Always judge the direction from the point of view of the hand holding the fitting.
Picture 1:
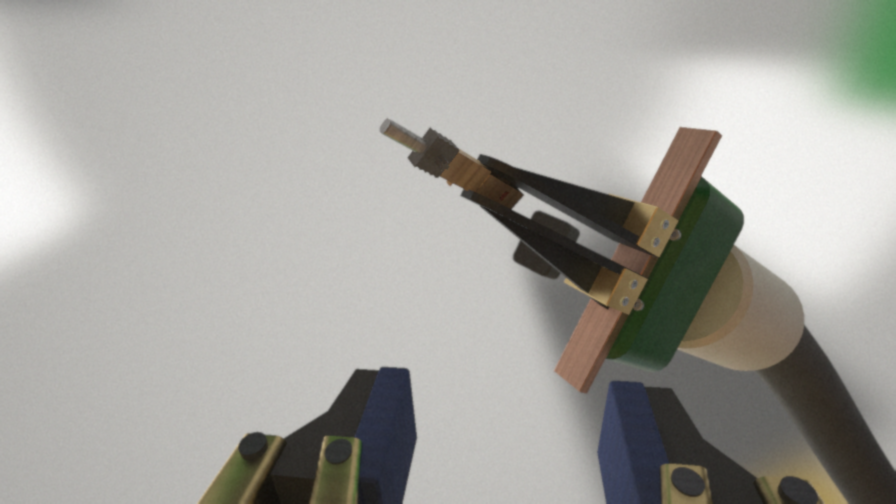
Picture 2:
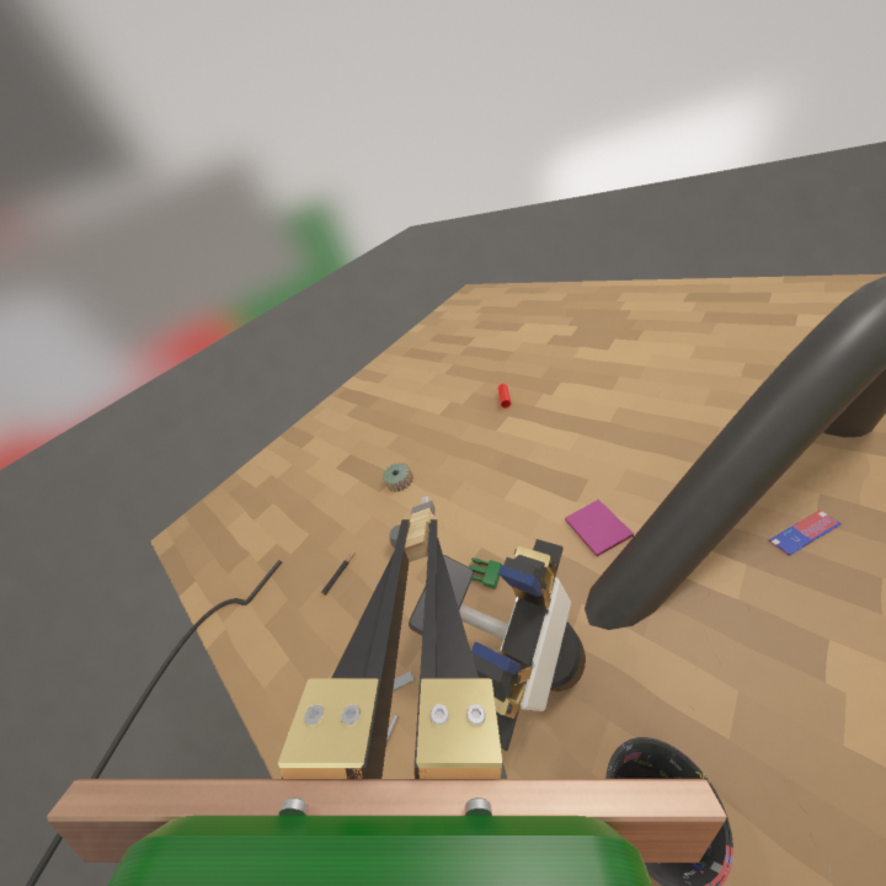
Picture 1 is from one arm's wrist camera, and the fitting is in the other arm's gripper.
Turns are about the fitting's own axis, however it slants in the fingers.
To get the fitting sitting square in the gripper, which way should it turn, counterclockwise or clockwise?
clockwise
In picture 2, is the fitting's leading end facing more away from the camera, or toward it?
away
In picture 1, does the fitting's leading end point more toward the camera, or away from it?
toward
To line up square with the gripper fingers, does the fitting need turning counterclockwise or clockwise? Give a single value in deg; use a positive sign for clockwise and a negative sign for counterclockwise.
20
